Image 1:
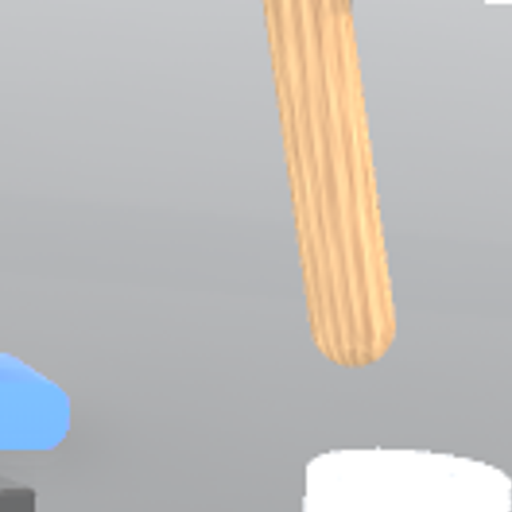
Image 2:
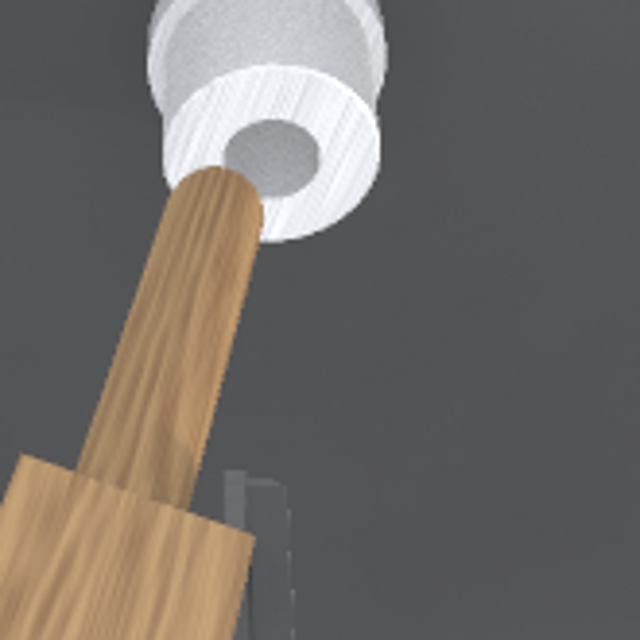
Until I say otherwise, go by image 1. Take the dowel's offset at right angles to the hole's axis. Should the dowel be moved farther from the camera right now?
No

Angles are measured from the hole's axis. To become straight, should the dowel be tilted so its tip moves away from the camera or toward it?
It should be tilted so its tip moves away from the camera.

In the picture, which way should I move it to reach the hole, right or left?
right

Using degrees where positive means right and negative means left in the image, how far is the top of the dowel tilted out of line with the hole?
-12°

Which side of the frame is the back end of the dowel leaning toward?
Left

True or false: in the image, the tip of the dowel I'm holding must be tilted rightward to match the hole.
False
